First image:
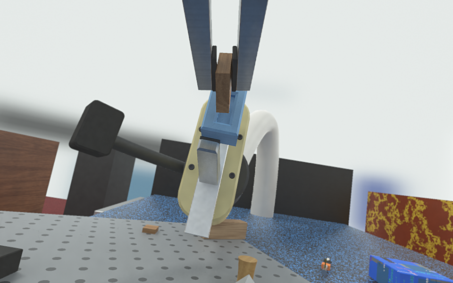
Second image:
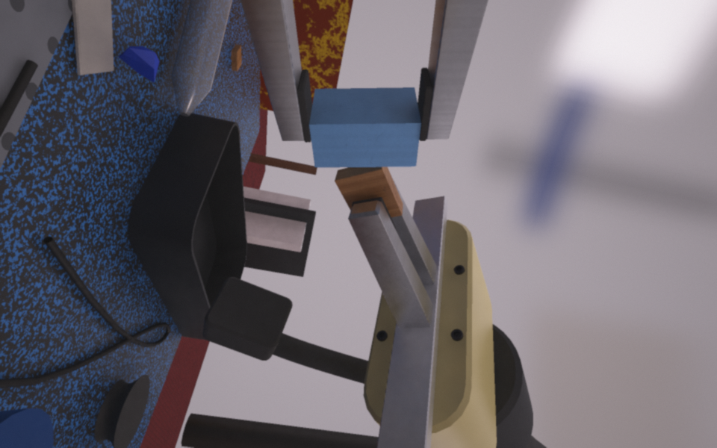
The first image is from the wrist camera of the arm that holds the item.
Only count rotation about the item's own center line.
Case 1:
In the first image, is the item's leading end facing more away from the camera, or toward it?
away
